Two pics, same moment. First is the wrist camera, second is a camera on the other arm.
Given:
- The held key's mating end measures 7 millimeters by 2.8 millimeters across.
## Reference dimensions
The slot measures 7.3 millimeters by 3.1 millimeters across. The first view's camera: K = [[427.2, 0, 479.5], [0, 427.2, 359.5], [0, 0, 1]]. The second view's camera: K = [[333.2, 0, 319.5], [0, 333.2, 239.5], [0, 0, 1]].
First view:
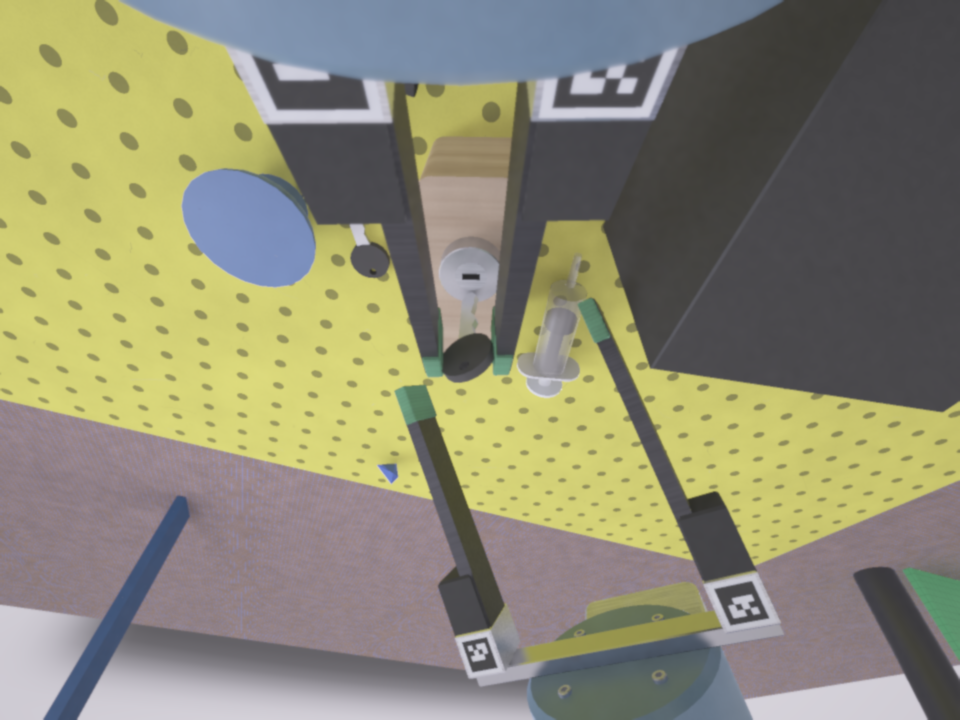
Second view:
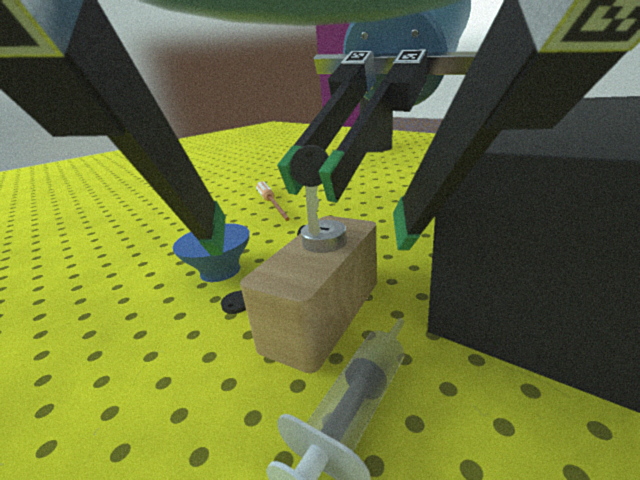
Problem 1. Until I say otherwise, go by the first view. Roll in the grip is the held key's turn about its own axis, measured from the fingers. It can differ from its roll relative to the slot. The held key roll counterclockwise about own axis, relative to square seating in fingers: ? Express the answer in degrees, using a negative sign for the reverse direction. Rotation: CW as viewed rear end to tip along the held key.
27
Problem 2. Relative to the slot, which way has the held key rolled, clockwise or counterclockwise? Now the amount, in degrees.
counterclockwise, 27 deg
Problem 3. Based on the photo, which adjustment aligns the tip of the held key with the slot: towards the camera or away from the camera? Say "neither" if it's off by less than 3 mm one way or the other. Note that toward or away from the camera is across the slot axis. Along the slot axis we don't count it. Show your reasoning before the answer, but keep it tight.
The first view: tip at [471, 295], slot at [470, 276]
The second view: tip at [315, 235], slot at [323, 228]
Let g be the gap along the axis, d the offset away from the first view's camera, and s the offset to the right in the first view
s ≈ 1.0 mm
In the first view it looks 7.7 mm out along the axis: 0.55 g + 0.83 d = 7.7
In the second view it looks -3.1 mm out along the axis: 0.91 g - 0.33 d - 0.25 s = -3.1
Solving: g = 0.2 mm, d = 9.2 mm
So: towards
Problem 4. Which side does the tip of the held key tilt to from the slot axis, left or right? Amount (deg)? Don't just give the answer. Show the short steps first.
Tip at [471, 295]
30 mm back along its center line: [468, 342]
If it were straight, that would be at [466, 343]
The difference has a component of 1.9 px right
At about 2.72 px/mm, that's 1.9 / 2.72 = 0.7 mm
Its rear end leans asin(0.7 / 30) = 1° that way, so its tip points left
So: left, 1 deg
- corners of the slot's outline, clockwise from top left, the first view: [461, 273], [480, 273], [480, 280], [462, 279]
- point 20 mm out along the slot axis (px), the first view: [467, 306]
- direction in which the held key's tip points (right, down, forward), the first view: [0.02, -0.68, 0.73]
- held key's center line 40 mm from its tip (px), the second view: [310, 162]
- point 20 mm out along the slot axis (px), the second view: [320, 195]
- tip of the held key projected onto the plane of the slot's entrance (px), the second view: [315, 235]
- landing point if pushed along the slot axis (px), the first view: [471, 295]
